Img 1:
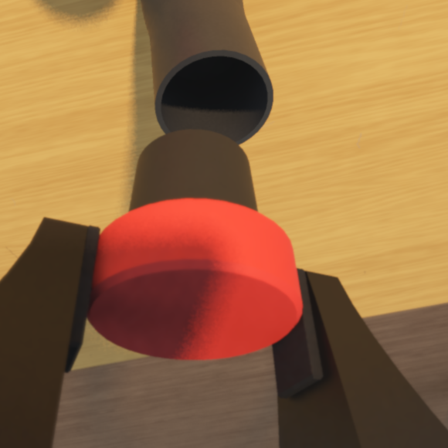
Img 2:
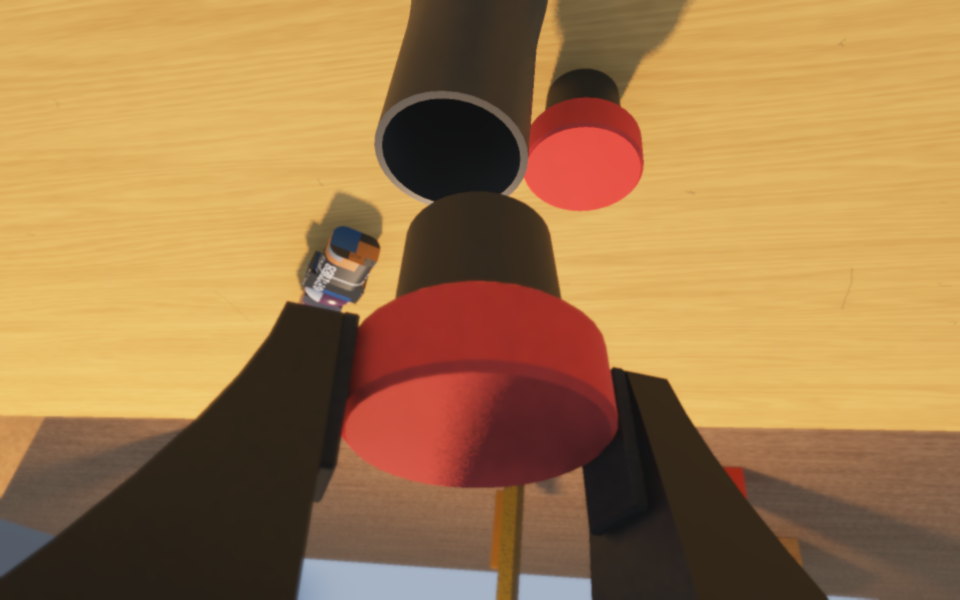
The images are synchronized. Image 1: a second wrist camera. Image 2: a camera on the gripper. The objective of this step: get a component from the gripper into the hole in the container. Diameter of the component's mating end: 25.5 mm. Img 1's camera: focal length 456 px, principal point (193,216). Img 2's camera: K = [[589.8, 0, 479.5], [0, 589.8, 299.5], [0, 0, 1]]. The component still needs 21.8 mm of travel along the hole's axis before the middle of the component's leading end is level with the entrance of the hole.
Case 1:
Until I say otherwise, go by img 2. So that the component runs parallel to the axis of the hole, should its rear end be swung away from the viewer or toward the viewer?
away
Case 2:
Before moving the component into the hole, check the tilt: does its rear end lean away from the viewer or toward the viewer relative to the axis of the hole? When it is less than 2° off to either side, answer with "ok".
toward
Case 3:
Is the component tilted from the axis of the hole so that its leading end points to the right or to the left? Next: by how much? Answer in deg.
5° left
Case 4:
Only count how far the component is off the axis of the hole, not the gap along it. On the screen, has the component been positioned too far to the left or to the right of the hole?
It has been positioned too far to the right.
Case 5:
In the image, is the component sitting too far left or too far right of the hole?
Right
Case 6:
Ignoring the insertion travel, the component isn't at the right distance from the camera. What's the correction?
Move it farther from the camera.
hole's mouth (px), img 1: (214,105)
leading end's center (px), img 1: (193,172)
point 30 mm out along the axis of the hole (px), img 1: (234,193)
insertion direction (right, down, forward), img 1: [-0.10, -0.74, 0.67]
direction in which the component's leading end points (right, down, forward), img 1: [0.00, -0.79, 0.62]
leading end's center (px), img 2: (478,246)
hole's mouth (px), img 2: (451,157)
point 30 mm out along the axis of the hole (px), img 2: (427,287)
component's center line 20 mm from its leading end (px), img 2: (478,349)
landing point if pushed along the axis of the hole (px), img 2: (490,155)
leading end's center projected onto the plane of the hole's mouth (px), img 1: (184,111)
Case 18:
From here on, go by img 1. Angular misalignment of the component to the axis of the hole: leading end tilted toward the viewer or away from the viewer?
toward
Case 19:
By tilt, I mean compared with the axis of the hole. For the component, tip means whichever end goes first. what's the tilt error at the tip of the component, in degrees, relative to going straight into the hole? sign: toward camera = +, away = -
+3°
